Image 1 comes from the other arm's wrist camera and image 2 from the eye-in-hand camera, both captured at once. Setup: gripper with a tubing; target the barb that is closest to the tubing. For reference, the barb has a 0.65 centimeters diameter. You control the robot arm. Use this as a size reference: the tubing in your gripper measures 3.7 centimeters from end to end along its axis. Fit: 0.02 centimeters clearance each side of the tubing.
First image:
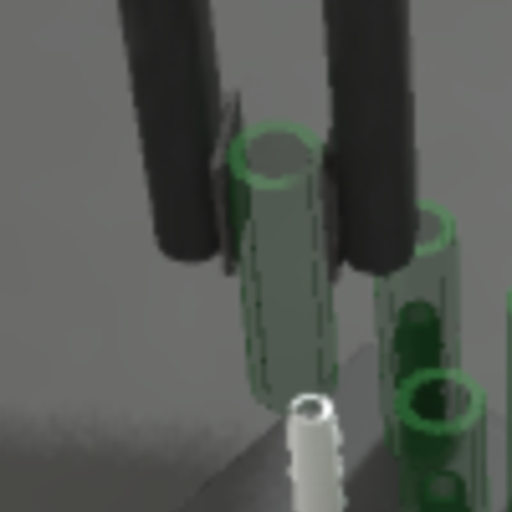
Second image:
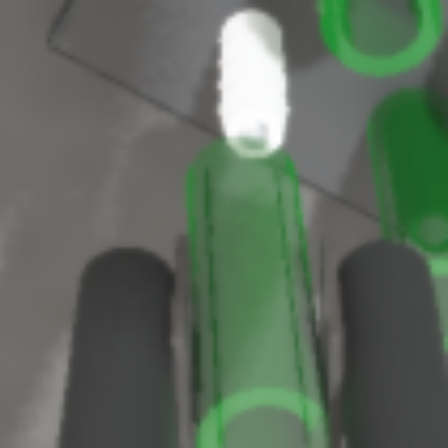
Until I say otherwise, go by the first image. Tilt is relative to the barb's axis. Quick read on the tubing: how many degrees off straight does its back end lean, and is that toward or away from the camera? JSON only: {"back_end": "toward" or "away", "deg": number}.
{"back_end": "toward", "deg": 5}
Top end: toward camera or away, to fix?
away
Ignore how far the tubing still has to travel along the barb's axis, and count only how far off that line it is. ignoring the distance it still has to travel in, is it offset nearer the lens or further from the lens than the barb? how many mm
nearer the lens, 1.4 mm
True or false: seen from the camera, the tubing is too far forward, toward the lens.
True
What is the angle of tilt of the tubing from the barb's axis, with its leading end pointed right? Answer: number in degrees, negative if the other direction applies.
-1
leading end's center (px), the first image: [293, 382]
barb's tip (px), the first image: [310, 409]
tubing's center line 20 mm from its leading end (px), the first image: [285, 266]
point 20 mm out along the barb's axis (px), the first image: [298, 286]
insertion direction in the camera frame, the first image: [-0.01, 0.63, 0.78]
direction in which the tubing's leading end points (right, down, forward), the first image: [-0.05, 0.56, 0.83]
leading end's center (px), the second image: [241, 180]
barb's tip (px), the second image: [254, 134]
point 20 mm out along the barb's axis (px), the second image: [257, 237]
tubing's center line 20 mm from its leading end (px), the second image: [252, 307]
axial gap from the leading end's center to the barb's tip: 6.2 mm
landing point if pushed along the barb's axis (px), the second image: [241, 151]
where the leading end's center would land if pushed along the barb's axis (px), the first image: [297, 418]
